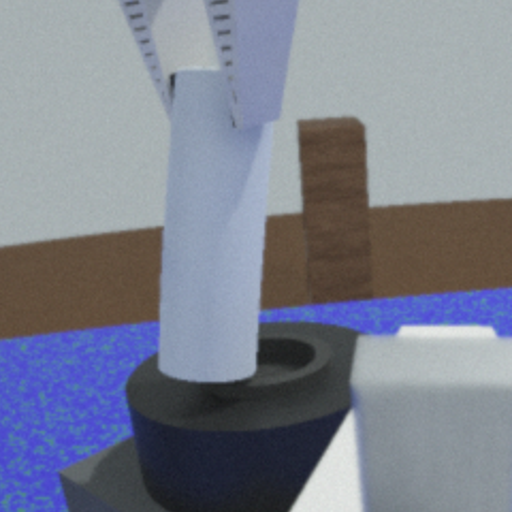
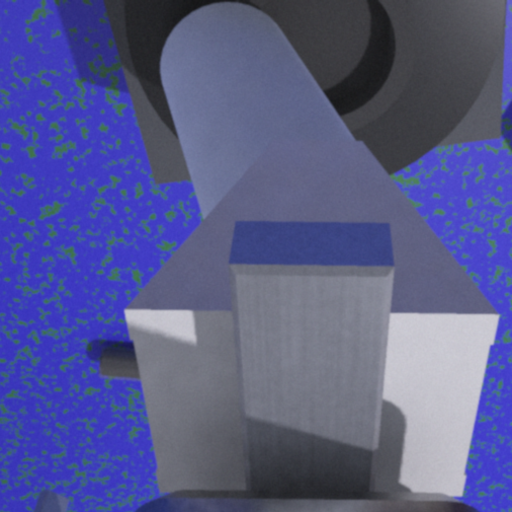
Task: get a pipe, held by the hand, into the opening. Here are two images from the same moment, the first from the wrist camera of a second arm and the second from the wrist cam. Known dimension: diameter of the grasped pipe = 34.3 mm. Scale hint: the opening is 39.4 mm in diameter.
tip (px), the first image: (207, 367)
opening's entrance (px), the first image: (263, 357)
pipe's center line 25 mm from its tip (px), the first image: (210, 297)
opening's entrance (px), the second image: (322, 52)
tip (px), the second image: (227, 68)
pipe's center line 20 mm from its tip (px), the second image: (242, 100)
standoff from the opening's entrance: 0.5 cm
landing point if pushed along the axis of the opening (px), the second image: (227, 60)
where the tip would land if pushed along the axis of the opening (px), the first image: (208, 380)

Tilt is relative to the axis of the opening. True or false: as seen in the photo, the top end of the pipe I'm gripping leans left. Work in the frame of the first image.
False

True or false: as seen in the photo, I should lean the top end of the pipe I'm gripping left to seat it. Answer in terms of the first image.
True

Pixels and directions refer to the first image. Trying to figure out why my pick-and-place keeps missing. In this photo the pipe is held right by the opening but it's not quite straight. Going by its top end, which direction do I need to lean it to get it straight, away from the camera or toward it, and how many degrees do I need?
Toward the camera, 6.4°

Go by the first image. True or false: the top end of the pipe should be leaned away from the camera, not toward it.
False

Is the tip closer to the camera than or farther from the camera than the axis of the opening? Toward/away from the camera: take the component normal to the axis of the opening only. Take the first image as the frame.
closer

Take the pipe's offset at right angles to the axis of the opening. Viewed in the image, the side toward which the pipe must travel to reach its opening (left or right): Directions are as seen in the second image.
Right

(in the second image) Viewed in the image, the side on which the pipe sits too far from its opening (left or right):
Left
